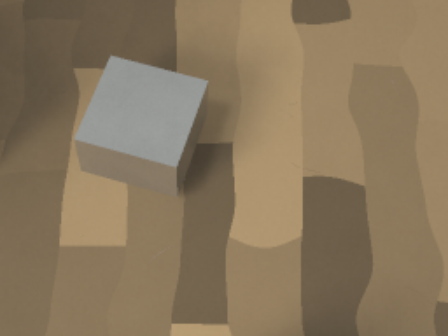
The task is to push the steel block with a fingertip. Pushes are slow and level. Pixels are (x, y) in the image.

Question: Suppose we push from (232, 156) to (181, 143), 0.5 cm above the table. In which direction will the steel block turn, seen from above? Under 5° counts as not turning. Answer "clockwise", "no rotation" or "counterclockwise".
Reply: no rotation

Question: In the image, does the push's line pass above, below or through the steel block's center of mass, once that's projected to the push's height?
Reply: Through it

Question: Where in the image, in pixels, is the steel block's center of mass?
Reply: (143, 126)
